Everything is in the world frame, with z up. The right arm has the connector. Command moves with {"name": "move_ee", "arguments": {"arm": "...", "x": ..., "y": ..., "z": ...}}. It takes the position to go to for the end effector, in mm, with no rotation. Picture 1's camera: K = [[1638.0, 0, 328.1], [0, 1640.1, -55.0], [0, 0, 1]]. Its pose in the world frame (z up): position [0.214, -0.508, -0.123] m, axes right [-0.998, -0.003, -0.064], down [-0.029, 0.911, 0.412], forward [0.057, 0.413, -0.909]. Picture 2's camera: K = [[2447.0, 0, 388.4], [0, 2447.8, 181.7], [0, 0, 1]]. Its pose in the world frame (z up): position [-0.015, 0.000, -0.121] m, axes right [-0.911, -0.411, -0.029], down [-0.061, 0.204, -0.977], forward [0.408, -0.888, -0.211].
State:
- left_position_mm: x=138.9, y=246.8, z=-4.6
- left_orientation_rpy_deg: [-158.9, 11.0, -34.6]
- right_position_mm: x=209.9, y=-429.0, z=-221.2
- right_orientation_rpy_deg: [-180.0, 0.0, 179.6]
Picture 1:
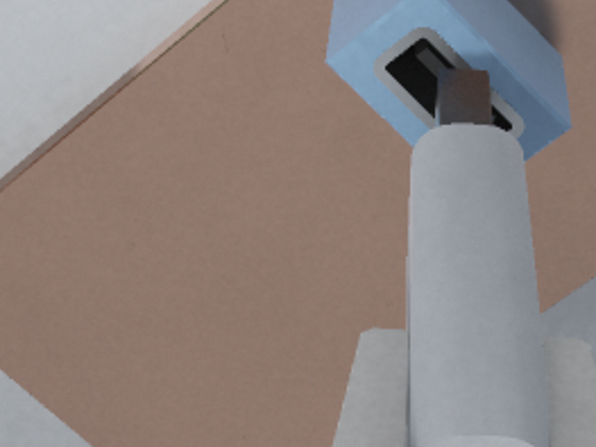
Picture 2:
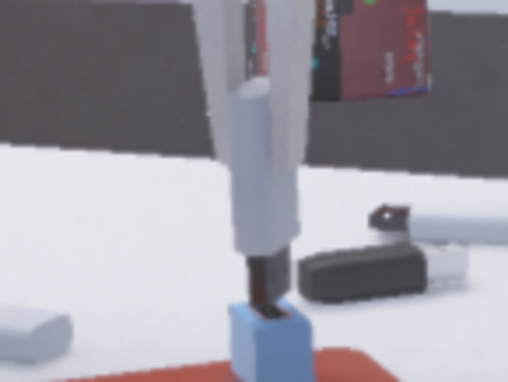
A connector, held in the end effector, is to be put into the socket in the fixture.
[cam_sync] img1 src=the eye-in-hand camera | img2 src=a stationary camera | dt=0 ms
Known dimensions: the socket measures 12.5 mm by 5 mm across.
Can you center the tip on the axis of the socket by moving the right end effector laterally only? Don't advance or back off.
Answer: {"name": "move_ee", "arguments": {"arm": "right", "x": 210.9, "y": -430.0, "z": -221.2}}
